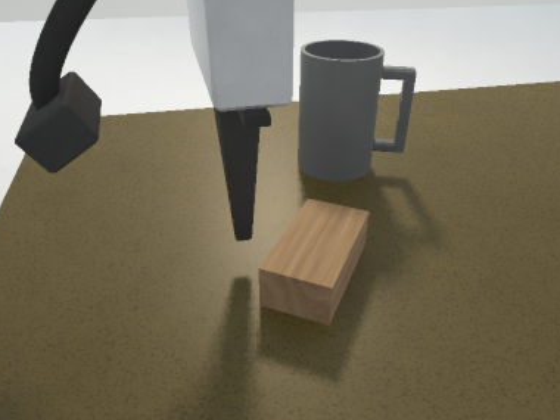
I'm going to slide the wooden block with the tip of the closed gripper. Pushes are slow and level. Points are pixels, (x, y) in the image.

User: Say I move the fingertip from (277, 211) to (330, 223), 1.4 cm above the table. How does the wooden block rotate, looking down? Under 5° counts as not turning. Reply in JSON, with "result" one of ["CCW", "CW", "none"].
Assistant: {"result": "CW"}
